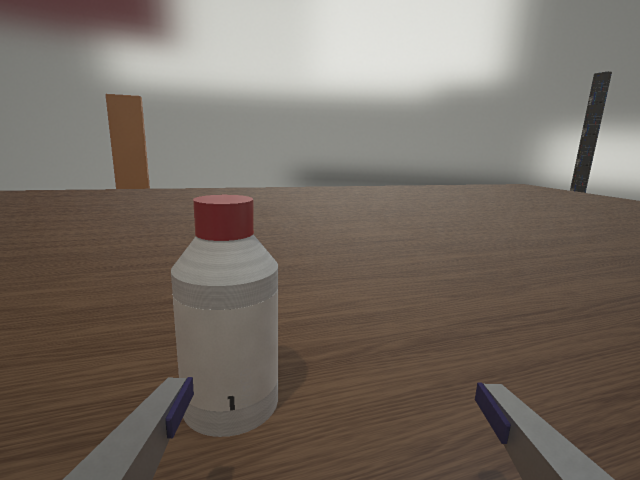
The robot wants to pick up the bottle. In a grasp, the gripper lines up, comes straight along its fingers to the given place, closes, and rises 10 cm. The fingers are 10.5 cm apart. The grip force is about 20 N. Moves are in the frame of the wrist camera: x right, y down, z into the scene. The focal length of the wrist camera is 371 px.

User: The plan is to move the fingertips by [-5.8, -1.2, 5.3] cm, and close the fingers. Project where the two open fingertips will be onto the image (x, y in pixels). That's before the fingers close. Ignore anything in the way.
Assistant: [115, 321] and [320, 326]

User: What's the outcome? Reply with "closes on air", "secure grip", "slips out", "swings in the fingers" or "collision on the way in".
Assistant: secure grip

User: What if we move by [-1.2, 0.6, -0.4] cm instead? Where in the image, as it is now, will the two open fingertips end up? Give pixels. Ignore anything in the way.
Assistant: [155, 406] and [446, 412]

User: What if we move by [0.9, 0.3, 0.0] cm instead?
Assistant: [219, 392] and [500, 397]

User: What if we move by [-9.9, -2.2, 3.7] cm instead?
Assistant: [9, 306] and [234, 311]

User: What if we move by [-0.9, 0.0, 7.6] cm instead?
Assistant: [223, 333] and [404, 337]

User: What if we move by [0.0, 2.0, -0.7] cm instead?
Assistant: [187, 450] and [483, 454]

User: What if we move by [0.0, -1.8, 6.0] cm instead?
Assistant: [232, 306] and [428, 311]

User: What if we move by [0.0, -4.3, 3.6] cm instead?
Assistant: [220, 263] and [443, 269]
